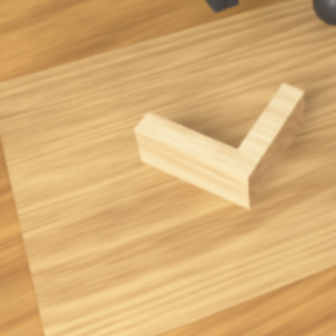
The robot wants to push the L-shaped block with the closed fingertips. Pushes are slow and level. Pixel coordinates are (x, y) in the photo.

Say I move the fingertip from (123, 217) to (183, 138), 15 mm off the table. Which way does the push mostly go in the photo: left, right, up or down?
up

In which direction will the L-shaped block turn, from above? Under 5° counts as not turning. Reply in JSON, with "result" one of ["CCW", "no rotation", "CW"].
{"result": "CW"}
